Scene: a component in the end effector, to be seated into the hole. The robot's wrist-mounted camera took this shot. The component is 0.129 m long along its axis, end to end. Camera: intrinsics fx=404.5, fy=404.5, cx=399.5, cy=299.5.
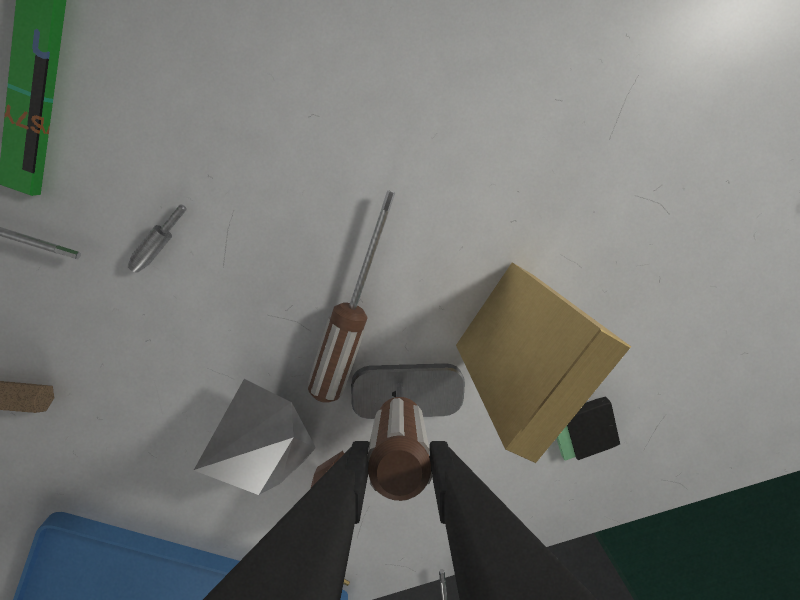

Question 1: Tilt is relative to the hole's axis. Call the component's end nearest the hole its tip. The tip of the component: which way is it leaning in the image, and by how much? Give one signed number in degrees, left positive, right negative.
-2°
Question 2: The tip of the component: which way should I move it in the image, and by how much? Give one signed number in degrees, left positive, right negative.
2°
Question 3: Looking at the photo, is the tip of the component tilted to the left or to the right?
To the right.
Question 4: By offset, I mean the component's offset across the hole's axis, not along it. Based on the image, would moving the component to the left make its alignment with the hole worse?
No
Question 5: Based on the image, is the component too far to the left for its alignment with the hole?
No
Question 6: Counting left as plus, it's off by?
-3.3 mm
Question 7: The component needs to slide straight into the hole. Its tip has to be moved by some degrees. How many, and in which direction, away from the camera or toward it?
21 degrees, toward the camera.
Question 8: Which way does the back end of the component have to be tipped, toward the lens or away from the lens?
Away from the lens
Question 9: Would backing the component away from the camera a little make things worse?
No
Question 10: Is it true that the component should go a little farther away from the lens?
Yes
